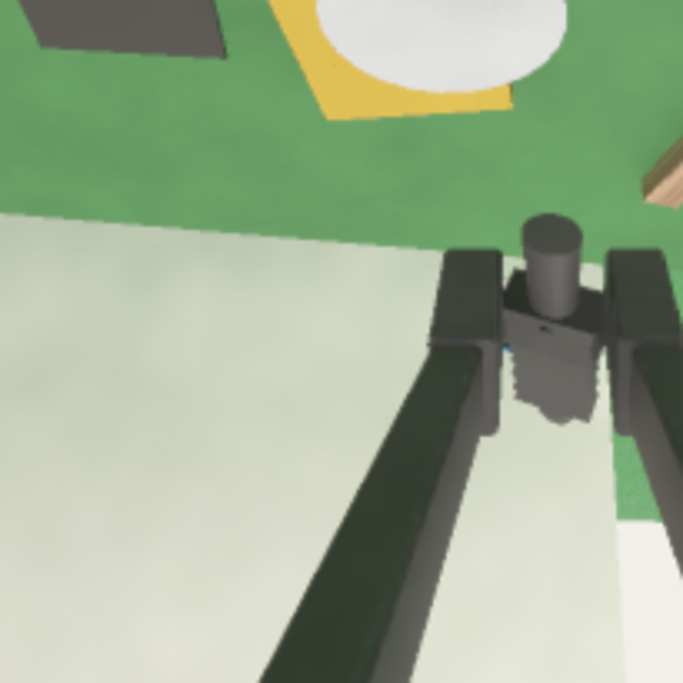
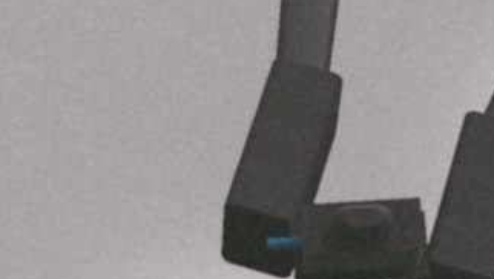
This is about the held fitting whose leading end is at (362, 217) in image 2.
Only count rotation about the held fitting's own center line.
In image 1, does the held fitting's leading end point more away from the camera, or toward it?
Away
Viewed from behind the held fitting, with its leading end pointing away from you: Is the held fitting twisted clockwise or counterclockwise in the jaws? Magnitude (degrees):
Clockwise, 20°
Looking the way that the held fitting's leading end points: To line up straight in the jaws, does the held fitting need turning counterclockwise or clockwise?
Counterclockwise
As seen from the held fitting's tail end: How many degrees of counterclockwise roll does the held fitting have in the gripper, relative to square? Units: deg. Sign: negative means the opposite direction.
-20
